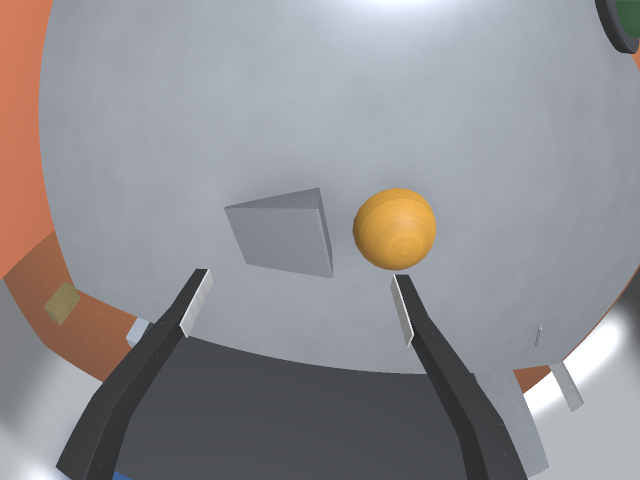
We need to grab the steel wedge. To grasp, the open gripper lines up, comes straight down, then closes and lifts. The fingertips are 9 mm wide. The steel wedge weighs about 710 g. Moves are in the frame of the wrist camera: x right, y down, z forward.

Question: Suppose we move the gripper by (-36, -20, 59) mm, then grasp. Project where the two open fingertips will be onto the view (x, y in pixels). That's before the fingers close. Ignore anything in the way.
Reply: (200, 238) and (321, 241)

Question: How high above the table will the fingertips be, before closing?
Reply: 22 mm

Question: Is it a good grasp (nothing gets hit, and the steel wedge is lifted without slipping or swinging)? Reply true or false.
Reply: false

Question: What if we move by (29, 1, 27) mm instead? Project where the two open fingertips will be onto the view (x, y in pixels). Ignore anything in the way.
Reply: (271, 273) and (421, 274)

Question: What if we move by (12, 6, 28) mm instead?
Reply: (246, 279) and (397, 282)

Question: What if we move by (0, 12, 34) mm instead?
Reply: (232, 287) and (377, 291)

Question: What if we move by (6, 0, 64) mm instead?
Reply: (252, 265) and (376, 267)

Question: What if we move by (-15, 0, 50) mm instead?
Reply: (219, 266) and (351, 270)

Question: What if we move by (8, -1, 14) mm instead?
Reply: (232, 271) and (397, 274)

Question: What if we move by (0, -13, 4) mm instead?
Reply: (213, 251) and (390, 255)

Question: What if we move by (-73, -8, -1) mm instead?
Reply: (115, 257) and (250, 265)
